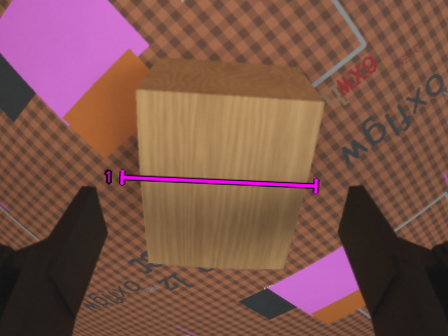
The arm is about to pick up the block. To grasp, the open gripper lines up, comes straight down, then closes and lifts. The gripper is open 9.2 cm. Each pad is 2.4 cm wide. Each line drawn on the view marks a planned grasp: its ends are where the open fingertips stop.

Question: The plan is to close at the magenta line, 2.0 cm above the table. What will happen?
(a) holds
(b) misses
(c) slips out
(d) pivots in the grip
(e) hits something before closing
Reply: a
